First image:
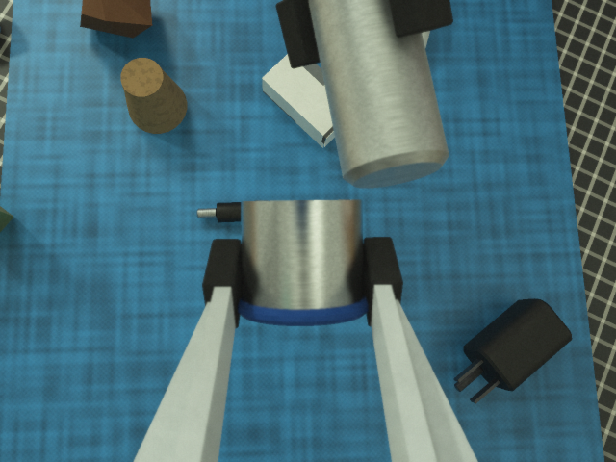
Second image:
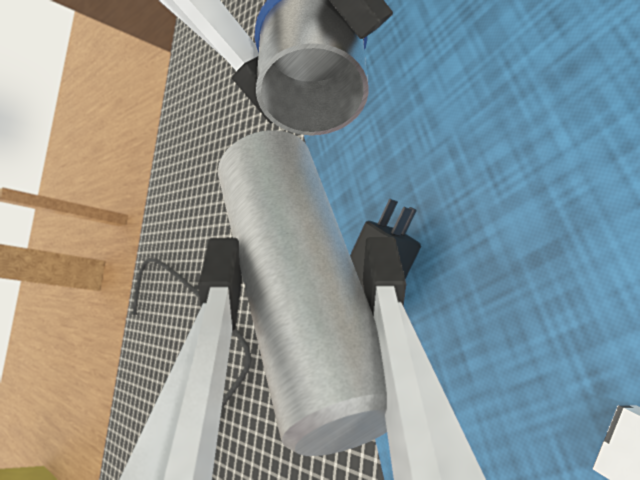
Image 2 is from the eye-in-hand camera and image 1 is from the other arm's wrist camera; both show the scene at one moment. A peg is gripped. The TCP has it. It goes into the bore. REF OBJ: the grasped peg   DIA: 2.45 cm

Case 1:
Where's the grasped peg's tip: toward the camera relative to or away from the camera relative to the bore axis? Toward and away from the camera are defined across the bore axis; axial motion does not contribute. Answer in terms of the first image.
Away
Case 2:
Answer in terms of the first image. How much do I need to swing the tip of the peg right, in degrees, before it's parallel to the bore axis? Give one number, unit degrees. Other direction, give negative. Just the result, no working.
-10
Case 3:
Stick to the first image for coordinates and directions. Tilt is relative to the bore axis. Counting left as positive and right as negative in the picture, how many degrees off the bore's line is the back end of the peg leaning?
10°
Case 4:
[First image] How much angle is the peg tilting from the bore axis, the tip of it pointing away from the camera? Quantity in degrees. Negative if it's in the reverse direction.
-10
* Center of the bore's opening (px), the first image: (301, 200)
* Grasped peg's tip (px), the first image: (396, 176)
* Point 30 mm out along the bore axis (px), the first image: (300, 65)
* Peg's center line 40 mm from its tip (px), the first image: (363, 15)
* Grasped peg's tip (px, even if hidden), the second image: (263, 161)
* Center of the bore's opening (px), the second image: (312, 93)
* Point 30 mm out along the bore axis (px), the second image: (314, 184)
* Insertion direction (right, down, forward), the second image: [-0.02, -0.79, 0.61]
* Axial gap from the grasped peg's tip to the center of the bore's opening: 5.3 mm
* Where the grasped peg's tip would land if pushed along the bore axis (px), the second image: (264, 147)
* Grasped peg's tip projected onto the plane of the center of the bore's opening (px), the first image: (397, 199)
